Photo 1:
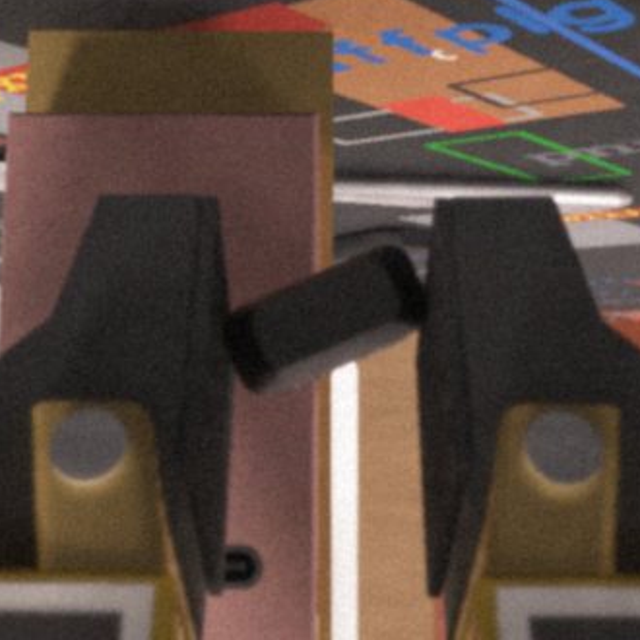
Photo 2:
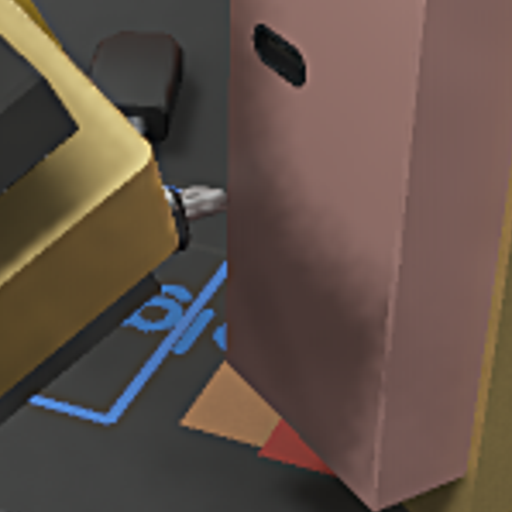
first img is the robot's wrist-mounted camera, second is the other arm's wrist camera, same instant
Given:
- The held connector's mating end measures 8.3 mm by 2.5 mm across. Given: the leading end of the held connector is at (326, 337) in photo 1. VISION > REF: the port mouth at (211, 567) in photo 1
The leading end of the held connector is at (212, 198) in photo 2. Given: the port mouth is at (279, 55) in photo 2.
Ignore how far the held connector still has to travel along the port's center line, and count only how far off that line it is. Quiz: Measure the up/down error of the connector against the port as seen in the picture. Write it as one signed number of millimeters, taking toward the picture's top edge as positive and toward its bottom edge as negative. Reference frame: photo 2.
-12.6 mm
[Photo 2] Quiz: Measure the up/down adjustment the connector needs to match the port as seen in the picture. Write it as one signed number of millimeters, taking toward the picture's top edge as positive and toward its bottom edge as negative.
+12.6 mm
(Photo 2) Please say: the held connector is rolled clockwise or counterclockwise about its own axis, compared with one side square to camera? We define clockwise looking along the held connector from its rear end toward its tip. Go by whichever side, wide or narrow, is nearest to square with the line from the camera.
Clockwise
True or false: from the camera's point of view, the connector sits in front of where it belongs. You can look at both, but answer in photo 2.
False
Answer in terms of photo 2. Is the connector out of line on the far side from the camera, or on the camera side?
On the far side from the camera, 21.1 mm.
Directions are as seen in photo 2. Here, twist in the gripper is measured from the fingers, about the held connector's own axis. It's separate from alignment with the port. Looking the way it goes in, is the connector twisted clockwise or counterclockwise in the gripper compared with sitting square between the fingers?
It's twisted counterclockwise in the gripper.
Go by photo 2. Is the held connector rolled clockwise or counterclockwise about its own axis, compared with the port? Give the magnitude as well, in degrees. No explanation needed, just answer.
Counterclockwise, 24°
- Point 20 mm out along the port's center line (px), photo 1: (188, 602)
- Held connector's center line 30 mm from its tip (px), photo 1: (326, 318)
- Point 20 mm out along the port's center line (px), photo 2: (103, 100)
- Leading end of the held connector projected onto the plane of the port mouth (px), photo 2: (221, 195)
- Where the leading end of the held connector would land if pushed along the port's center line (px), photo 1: (326, 338)
